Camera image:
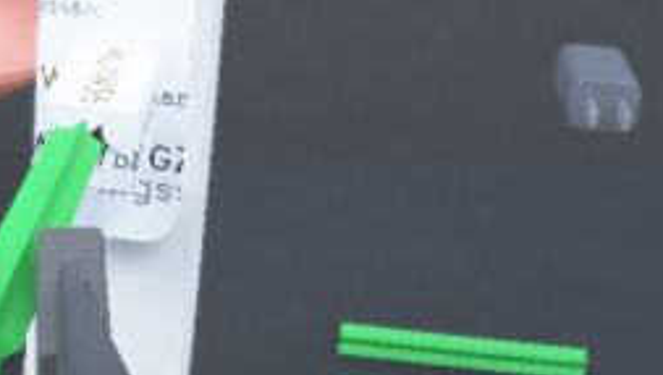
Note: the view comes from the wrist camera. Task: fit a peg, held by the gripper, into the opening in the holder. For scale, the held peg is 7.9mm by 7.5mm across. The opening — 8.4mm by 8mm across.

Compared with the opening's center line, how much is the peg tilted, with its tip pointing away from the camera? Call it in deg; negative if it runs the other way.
4
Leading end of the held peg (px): (76, 142)
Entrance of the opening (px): (91, 148)
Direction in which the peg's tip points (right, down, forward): [0.16, -0.25, 0.95]
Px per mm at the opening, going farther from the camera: 6.0
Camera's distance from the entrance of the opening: 21.4 cm
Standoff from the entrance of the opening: 5 mm
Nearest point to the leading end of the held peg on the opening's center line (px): (86, 161)
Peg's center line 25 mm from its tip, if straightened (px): (44, 217)
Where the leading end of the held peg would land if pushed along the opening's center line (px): (81, 130)
